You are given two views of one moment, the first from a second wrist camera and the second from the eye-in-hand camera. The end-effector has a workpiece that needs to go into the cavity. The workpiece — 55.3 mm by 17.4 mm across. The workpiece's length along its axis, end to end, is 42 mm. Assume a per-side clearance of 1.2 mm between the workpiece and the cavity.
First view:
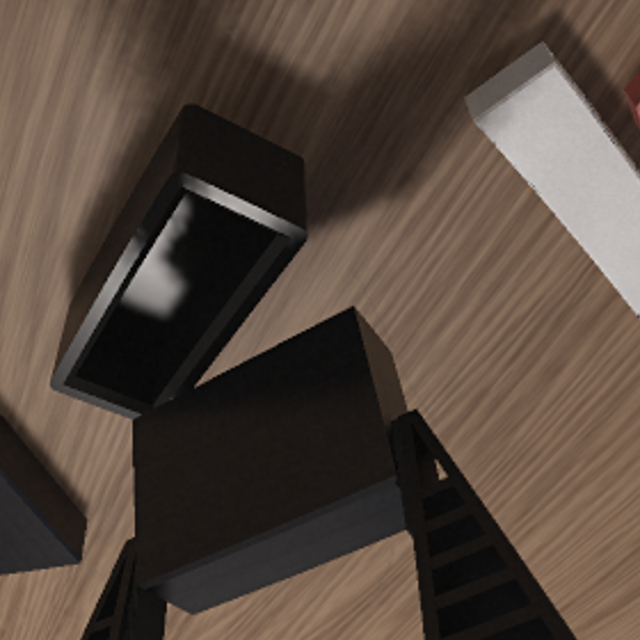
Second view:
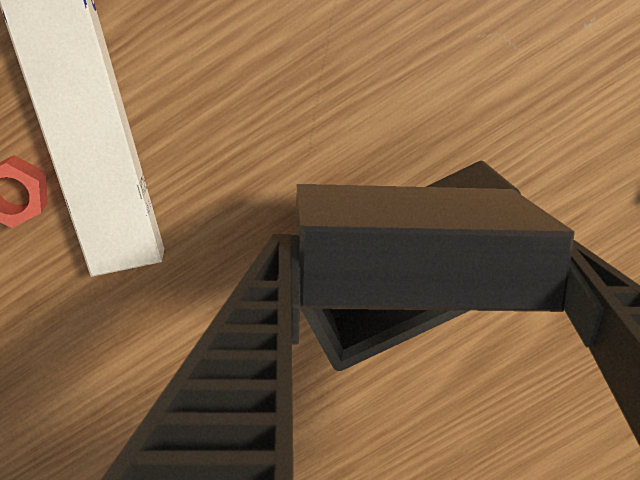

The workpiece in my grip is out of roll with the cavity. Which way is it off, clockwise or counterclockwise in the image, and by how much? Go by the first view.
Clockwise, by 27.5°.

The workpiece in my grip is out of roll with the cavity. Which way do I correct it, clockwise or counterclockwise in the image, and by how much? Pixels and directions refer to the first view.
Counterclockwise, by 27.5°.

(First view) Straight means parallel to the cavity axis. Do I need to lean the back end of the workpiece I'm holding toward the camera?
Yes.

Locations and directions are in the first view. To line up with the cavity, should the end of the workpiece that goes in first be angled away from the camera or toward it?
away

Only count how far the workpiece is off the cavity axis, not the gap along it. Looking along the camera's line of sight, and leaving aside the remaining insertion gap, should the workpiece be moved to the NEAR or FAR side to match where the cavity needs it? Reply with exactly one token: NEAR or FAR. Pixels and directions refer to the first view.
NEAR

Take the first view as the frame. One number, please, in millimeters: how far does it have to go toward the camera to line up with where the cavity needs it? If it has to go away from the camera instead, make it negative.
+11.2 mm

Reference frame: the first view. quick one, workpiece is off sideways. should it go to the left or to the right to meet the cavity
to the left

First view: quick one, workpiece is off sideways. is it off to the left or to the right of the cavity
to the right

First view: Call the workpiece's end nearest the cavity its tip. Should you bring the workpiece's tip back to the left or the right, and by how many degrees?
The right, 7.2°
